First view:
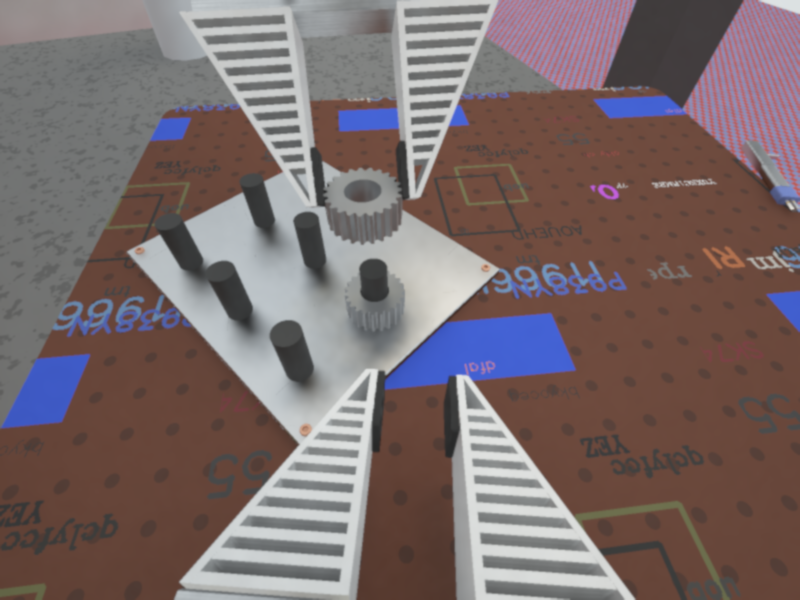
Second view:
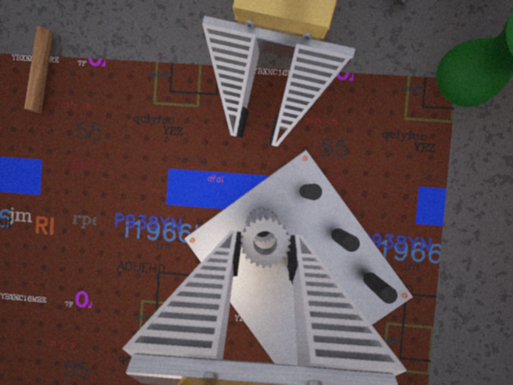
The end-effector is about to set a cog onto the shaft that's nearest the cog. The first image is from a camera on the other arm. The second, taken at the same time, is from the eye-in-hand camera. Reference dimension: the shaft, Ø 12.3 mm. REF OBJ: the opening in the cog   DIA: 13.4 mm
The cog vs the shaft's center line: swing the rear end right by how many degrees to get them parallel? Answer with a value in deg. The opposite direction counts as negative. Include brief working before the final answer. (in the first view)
Leading end at (365, 219)
10 mm back along its center line: (363, 197)
If it were straight, that would be at (363, 197)
The difference has a component of 0.3 px left
At about 2.8 px/mm, that's 0.3 / 2.8 = 0.1 mm
Its rear end leans asin(0.1 / 10) = 1° that way, so its leading end points right
=> +1
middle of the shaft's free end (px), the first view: (373, 268)
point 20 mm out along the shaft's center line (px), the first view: (371, 233)
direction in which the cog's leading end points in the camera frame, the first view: [0.00, 0.62, 0.78]
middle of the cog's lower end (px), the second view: (264, 237)
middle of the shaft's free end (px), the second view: (262, 228)
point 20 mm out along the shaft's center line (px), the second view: (261, 234)
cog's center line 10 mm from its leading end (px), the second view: (265, 241)
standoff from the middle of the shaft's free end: 27.3 mm
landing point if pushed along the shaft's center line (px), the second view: (264, 229)
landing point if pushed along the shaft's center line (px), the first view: (368, 268)
